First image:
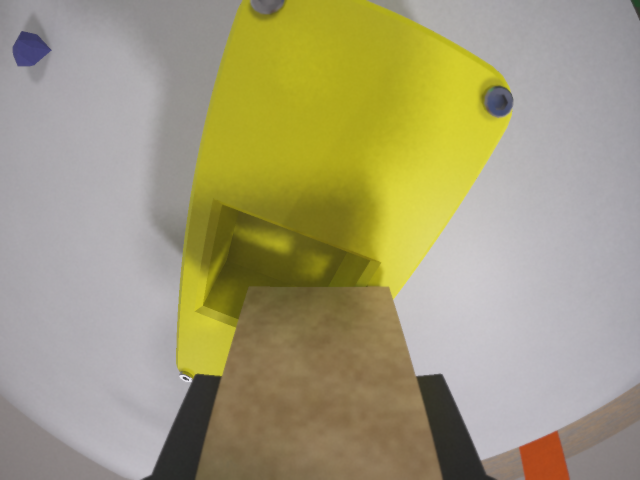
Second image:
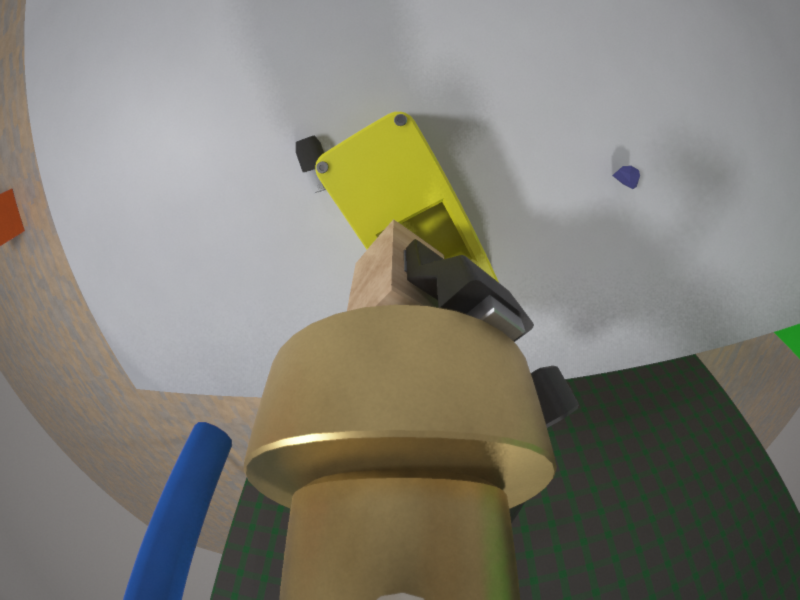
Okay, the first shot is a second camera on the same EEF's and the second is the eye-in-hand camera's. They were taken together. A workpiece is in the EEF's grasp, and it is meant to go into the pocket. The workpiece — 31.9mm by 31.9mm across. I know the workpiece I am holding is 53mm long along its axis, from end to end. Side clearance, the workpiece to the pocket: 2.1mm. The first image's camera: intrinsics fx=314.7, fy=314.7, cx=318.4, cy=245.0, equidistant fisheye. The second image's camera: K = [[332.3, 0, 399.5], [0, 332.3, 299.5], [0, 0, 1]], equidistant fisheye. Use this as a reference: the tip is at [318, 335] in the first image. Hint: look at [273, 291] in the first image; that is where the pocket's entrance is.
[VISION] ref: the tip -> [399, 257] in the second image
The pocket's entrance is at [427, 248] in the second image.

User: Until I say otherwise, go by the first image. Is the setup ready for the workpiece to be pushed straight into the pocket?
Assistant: Not yet. Swing the workpiece's back end 5° left and 8° farther from the camera, pivoting on its tip. Roll it 21° clockwise, as seen from its back end. Move the workpiece 13.6 mm left and 6.8 mm closer to the camera. Then push it straight in.
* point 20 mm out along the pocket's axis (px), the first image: [253, 355]
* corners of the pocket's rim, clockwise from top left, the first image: [219, 208], [370, 265], [315, 350], [200, 309]
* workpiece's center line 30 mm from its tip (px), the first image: [318, 440]
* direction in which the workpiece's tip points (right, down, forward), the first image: [0.00, -0.47, 0.88]
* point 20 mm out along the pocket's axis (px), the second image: [430, 264]
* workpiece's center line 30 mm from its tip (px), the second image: [398, 294]
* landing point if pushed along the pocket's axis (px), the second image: [399, 253]
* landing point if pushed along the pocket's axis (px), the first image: [320, 320]

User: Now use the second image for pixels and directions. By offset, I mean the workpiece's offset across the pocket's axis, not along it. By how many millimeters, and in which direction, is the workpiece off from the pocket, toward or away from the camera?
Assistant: 2.8 mm away from the camera

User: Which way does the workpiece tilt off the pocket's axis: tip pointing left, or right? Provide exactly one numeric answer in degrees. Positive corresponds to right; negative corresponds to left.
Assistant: -1
